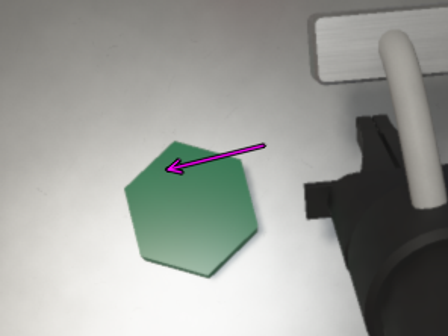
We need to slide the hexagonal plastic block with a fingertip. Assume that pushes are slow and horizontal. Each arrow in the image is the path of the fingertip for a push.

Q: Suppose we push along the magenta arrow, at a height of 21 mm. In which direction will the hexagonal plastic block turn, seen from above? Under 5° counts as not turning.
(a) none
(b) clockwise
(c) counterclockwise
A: c
